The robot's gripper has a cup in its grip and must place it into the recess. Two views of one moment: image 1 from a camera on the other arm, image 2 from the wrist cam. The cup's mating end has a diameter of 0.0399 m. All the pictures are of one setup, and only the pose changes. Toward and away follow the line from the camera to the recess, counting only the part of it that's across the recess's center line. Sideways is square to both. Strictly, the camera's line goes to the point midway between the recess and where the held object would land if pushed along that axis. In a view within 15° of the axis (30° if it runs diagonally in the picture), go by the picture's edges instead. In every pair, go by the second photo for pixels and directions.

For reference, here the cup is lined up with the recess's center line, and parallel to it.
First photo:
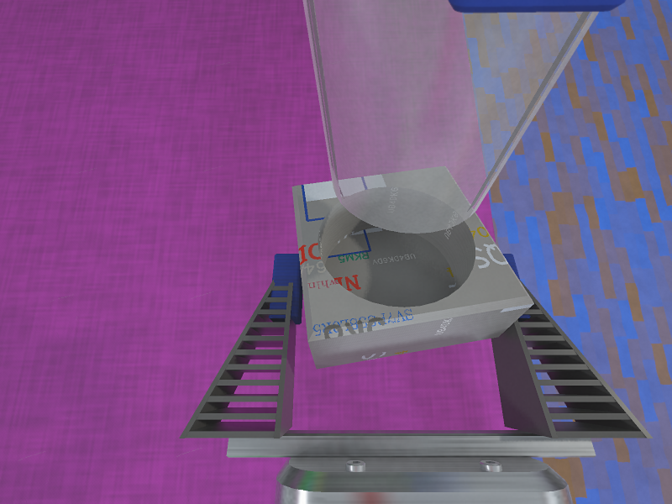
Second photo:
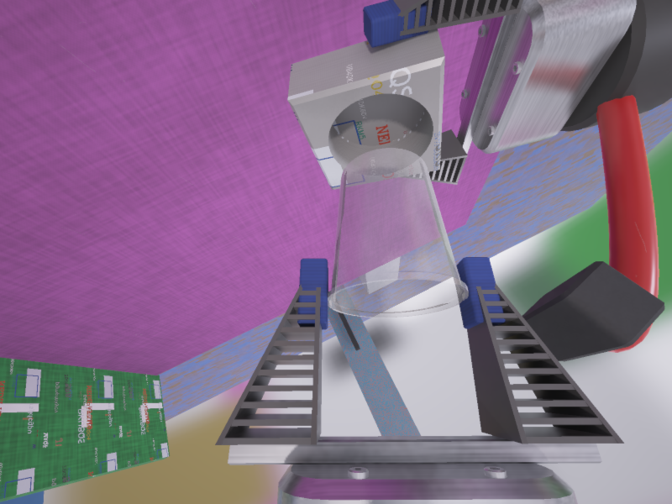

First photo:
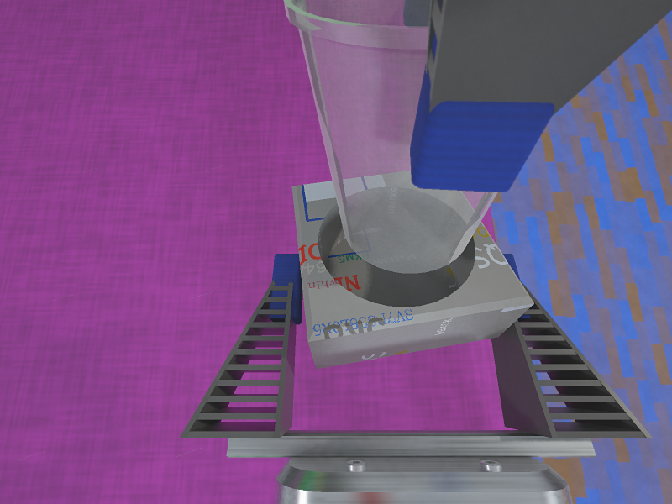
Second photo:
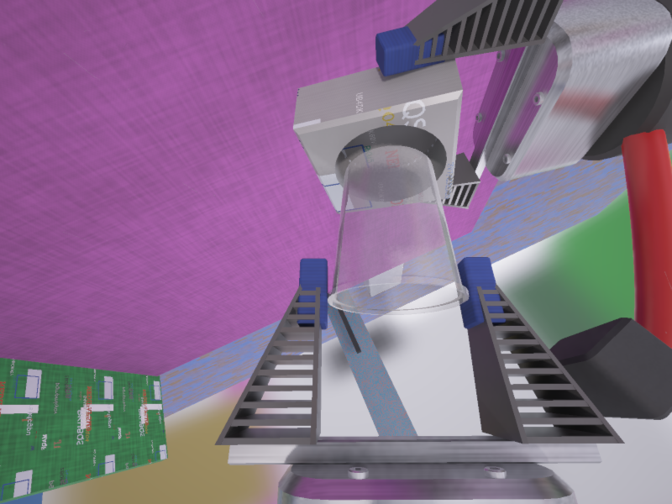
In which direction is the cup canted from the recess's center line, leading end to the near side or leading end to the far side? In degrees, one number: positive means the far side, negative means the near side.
-3
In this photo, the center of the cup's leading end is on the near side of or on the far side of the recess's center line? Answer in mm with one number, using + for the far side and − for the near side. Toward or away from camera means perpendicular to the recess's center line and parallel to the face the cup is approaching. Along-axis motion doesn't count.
-2.7
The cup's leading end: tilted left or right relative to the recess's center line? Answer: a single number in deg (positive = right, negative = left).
0
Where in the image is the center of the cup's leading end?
(387, 176)
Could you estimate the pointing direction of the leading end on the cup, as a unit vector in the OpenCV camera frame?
[0.02, -0.92, 0.39]

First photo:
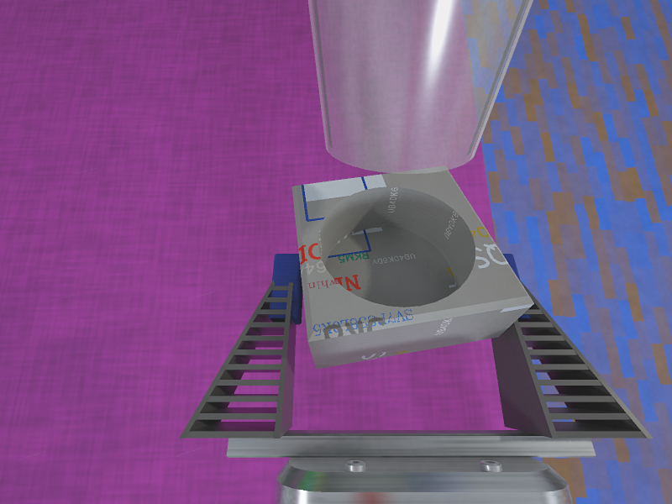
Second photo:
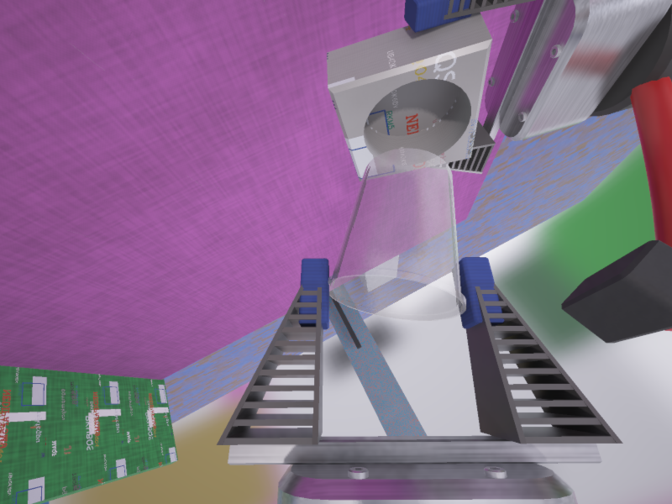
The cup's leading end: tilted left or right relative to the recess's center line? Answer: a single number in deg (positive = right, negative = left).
13
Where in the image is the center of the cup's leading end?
(406, 180)
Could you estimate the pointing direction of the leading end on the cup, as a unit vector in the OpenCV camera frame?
[0.20, -0.89, 0.41]

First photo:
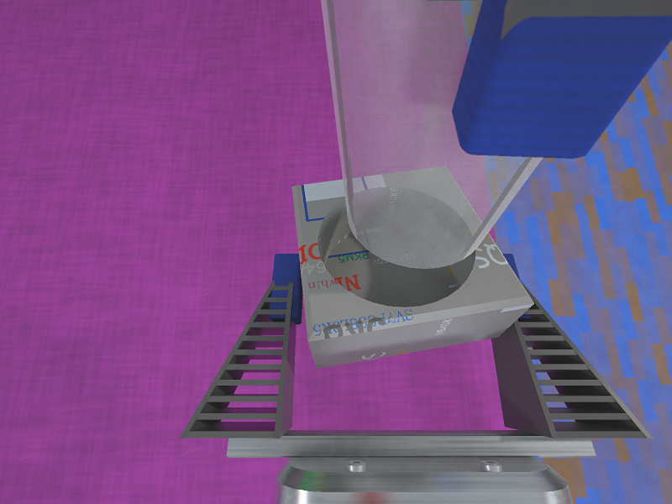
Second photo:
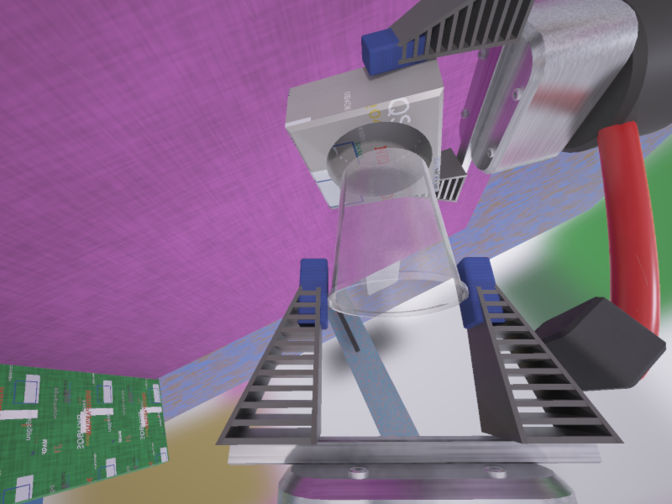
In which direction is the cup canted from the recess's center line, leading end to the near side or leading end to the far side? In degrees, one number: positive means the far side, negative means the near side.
0
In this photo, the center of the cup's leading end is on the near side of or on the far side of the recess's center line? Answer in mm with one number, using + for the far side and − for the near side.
-3.8
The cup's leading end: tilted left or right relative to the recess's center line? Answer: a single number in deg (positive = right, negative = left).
0
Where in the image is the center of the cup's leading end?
(383, 179)
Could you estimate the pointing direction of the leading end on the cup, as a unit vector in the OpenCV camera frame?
[0.00, -0.90, 0.43]

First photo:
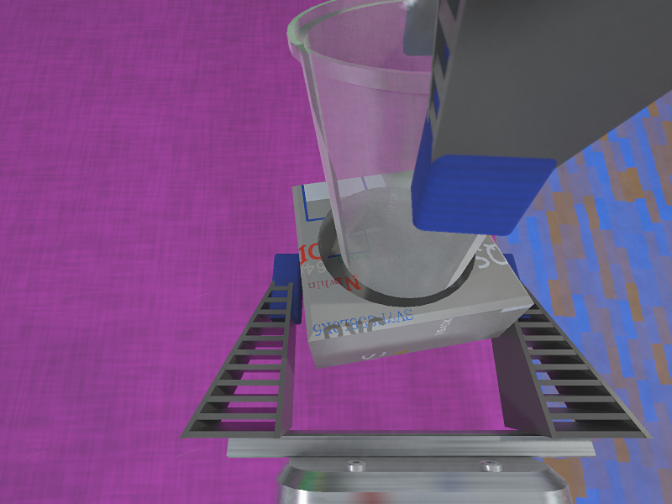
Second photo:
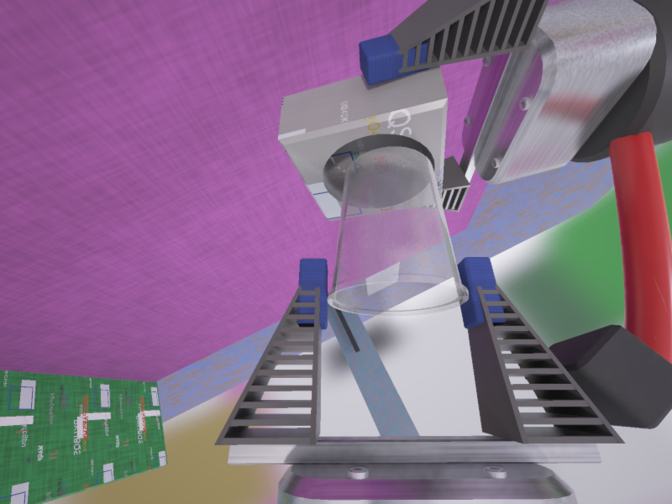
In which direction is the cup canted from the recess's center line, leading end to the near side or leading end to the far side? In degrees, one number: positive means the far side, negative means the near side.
-1
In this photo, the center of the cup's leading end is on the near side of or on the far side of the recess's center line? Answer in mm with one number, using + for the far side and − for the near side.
-1.1
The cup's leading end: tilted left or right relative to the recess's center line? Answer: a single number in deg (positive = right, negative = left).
2
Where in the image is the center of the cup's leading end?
(387, 177)
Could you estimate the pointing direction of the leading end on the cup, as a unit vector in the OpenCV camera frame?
[0.03, -0.91, 0.40]
